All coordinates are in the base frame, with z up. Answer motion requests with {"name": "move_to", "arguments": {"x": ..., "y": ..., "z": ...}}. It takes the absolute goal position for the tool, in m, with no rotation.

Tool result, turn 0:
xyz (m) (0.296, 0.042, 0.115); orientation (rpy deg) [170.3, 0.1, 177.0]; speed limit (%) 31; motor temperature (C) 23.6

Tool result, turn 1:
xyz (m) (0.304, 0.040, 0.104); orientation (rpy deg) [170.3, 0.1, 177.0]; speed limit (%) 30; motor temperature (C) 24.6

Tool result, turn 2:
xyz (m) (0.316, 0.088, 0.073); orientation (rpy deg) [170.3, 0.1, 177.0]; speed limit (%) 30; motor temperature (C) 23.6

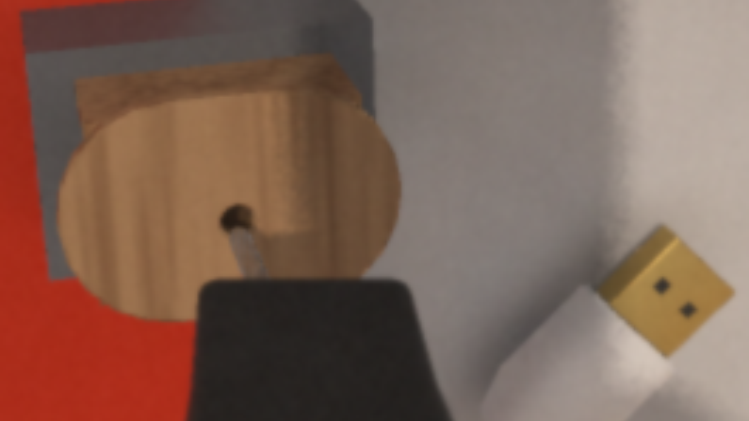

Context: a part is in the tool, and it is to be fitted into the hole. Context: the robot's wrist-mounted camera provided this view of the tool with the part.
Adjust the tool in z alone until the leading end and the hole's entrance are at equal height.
{"name": "move_to", "arguments": {"x": 0.316, "y": 0.088, "z": 0.071}}
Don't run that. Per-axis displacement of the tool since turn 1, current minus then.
(0.012, 0.048, -0.031)
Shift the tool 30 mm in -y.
{"name": "move_to", "arguments": {"x": 0.316, "y": 0.058, "z": 0.073}}
